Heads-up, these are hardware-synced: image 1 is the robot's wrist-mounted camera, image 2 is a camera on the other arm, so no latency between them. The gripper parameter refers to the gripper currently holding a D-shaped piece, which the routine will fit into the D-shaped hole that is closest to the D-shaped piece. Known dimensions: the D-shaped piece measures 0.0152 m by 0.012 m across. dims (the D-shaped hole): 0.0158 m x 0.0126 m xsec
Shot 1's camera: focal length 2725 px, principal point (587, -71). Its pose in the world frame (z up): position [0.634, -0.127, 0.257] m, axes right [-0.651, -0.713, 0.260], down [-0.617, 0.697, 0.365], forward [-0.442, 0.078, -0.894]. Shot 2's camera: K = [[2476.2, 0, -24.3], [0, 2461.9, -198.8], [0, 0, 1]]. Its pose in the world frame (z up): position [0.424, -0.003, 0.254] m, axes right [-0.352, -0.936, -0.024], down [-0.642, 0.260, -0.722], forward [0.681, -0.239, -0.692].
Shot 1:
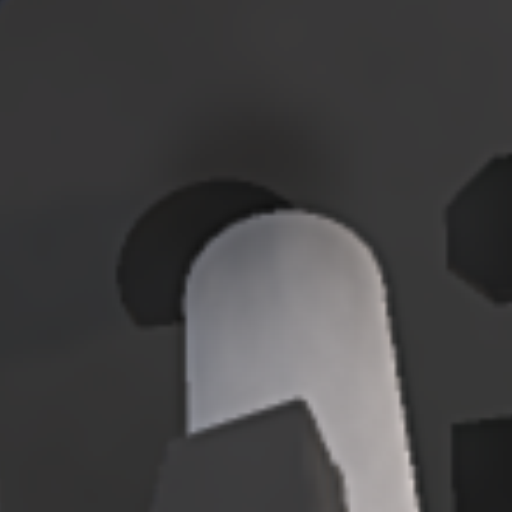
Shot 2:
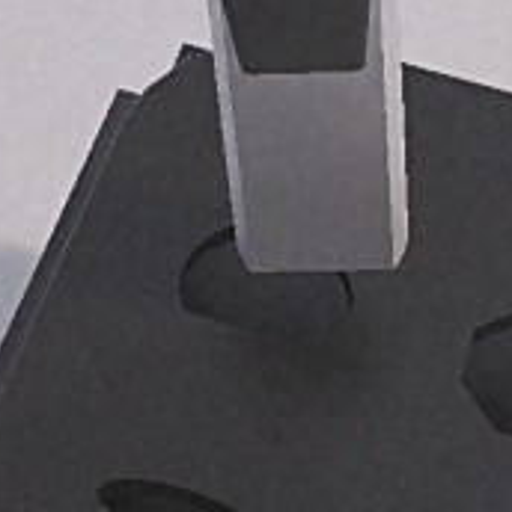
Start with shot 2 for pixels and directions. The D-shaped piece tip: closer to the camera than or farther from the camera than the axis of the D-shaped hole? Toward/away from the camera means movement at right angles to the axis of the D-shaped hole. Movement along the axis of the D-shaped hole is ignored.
Farther
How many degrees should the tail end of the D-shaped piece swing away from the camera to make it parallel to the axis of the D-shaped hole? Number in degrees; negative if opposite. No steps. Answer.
1
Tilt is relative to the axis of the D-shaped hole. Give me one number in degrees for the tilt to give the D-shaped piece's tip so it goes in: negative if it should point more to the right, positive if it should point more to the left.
+7°
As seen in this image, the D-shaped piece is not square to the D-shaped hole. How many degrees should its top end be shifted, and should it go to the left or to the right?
7 degrees, to the right
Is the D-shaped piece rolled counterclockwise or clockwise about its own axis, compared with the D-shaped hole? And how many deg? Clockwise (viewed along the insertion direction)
Counterclockwise, 17°
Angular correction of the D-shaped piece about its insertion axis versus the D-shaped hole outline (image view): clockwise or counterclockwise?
clockwise
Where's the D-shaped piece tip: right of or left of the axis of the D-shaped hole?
Right
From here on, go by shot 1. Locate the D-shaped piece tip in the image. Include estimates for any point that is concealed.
(284, 297)
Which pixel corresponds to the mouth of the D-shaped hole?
(216, 267)
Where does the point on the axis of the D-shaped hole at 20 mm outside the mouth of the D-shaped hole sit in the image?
(253, 397)
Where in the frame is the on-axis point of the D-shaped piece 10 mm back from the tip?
(291, 369)
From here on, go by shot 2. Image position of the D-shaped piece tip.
(321, 230)
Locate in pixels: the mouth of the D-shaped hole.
(265, 291)
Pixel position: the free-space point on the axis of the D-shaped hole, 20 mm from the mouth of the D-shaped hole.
(278, 157)
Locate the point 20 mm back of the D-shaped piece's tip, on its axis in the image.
(309, 89)
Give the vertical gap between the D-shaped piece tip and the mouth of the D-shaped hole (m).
0.0092 m
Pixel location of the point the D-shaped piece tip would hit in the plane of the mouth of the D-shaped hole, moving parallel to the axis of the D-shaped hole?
(313, 289)
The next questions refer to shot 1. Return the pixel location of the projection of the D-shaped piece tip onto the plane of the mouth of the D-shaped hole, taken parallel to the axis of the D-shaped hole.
(265, 241)
